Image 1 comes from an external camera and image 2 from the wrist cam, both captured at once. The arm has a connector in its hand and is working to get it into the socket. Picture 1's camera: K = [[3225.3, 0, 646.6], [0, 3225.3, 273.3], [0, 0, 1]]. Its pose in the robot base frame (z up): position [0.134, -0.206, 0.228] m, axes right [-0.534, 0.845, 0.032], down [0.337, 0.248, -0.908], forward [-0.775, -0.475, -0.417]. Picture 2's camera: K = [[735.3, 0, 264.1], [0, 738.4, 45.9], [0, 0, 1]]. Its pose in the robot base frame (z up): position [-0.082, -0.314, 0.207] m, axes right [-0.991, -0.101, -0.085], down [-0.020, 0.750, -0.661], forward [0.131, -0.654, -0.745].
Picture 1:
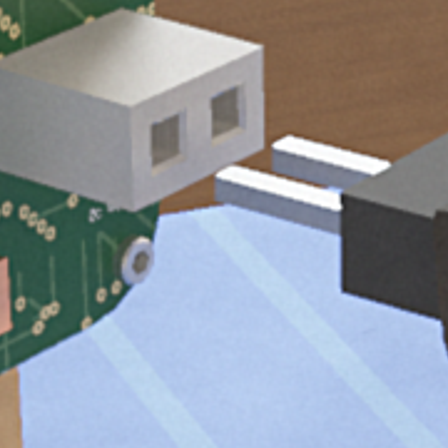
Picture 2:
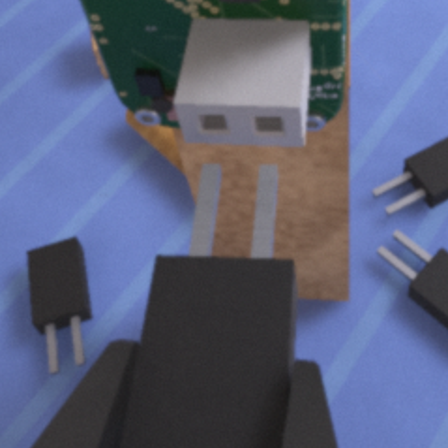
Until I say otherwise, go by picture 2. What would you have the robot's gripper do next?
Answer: Shift the connector 1 mm to the left and 2 mm nearer to the camera. Then guide it straight in.
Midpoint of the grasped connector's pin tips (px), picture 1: (252, 169)
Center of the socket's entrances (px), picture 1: (199, 127)
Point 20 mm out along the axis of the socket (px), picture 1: (386, 182)
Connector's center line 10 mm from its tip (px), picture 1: (347, 194)
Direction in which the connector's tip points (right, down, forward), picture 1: [-0.86, -0.23, 0.46]
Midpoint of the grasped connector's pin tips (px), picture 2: (240, 169)
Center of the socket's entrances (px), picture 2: (240, 125)
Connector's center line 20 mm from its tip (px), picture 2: (224, 310)
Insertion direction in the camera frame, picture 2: [0.10, -0.75, 0.65]
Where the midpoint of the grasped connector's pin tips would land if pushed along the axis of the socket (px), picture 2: (245, 136)
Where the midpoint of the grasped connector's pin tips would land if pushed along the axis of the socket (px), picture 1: (203, 154)
